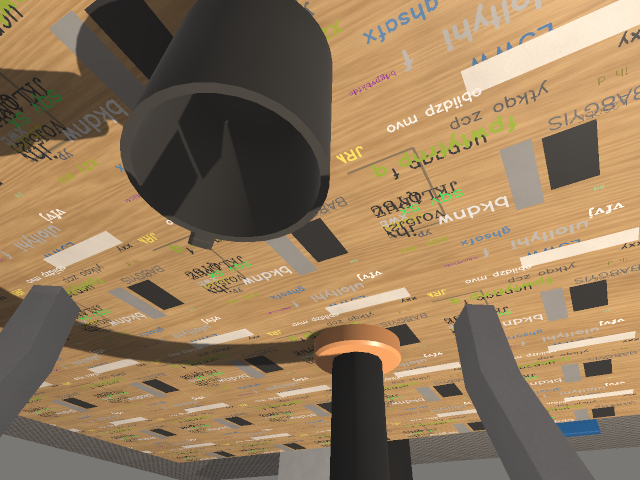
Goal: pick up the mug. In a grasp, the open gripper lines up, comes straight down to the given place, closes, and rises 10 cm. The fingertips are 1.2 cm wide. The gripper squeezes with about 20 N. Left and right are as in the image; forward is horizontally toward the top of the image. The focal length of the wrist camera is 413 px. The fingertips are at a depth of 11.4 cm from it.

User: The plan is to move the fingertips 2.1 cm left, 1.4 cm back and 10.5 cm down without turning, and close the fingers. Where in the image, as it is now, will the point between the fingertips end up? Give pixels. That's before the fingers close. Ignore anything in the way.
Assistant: [250, 124]

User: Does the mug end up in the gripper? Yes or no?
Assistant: Yes

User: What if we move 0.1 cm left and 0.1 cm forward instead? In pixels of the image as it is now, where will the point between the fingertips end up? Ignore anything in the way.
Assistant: [262, 305]

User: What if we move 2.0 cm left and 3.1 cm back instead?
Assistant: [215, 352]

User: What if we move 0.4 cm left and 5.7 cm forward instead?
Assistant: [205, 133]
